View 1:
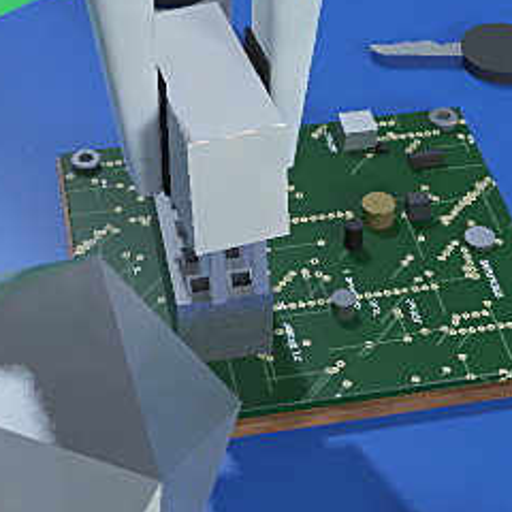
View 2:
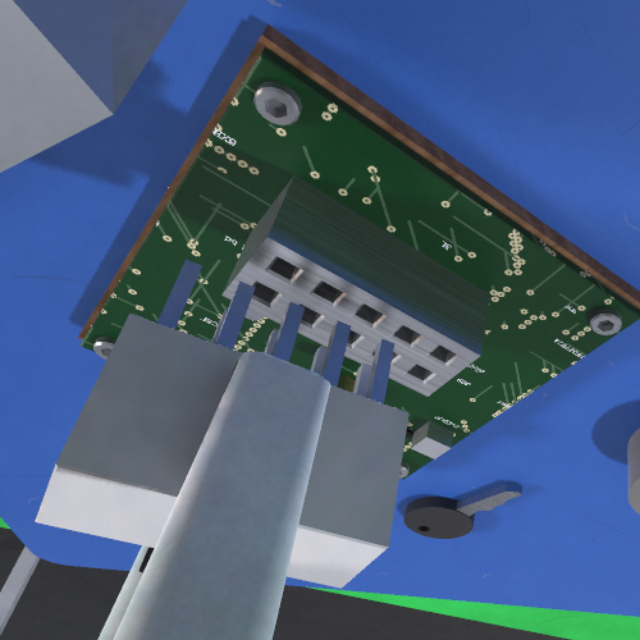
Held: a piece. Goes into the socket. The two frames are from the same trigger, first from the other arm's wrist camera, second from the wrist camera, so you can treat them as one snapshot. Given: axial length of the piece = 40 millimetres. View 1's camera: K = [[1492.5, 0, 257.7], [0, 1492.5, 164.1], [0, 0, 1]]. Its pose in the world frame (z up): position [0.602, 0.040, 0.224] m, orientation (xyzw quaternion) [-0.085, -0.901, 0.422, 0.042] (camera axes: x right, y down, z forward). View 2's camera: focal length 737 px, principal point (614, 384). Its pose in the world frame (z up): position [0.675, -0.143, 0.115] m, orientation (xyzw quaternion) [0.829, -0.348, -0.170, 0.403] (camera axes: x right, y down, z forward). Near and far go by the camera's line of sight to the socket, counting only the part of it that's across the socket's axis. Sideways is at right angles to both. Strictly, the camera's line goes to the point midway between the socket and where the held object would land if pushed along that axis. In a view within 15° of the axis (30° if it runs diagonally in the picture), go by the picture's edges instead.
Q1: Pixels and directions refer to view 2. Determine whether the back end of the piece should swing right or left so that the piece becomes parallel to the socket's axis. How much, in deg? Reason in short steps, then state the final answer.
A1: Leading end at (286, 321)
10 mm back along its center line: (272, 367)
If it were straight, that would be at (269, 367)
The difference has a component of 2.8 px right
At about 6.76 px/mm, that's 2.8 / 6.76 = 0.4 mm
Its back end leans asin(0.4 / 10) = 2° that way, so its leading end points left
So: Left, 2°
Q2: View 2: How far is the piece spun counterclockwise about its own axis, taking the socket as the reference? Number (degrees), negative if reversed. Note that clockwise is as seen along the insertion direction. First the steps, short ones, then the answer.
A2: Across its leading end, its midline runs from (177, 279) to (382, 359)
Matched to the socket, that would run from (181, 272) to (377, 364)
So it's rolled about 6° counterclockwise
So: +6
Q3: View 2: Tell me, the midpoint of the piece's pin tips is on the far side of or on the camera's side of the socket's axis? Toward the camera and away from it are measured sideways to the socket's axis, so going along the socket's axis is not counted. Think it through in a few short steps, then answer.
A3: View 2: leading end at (286, 321), socket at (357, 326)
View 1: leading end at (215, 240), socket at (207, 225)
Let g be the gap along the axis, d the offset away from view 2's camera, and s the offset to the right in view 2
s ≈ -11.3 mm
In view 2 it looks 2.5 mm out along the axis: 0.77 g + 0.64 d + 0.03 s = 2.5
In view 1 it looks 1.6 mm across the axis (right is positive): 0.91 d - 0.42 s = 1.6
Solving: g = 6.6 mm, d = -3.5 mm
So: Camera's side
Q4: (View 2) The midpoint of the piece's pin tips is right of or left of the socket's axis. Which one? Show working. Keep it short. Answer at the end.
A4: Leading end at (286, 321), socket at (357, 326)
Gap along the axis ≈ 6.5 mm
Pushed straight in, it lands at (297, 294)
Its miss has a component of 67.4 px left
Scale that way ≈ 5.97 px/mm
Offset = 67.4 / 5.97 = 11.3 mm
So: Left
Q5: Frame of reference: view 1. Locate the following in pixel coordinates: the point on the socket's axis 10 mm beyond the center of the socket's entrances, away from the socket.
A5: (206, 187)
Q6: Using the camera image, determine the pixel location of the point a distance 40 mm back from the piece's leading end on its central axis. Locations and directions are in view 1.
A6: (203, 68)
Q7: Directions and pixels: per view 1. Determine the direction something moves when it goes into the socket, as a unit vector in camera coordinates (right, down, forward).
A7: [0.00, 0.77, 0.64]
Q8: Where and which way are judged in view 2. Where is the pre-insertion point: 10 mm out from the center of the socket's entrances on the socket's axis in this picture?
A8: (345, 368)
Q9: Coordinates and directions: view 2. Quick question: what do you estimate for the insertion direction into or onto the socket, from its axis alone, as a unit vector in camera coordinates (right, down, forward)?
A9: [0.00, -0.79, 0.62]
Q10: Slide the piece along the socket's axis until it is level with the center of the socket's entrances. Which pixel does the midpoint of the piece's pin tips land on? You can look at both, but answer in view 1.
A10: (216, 265)
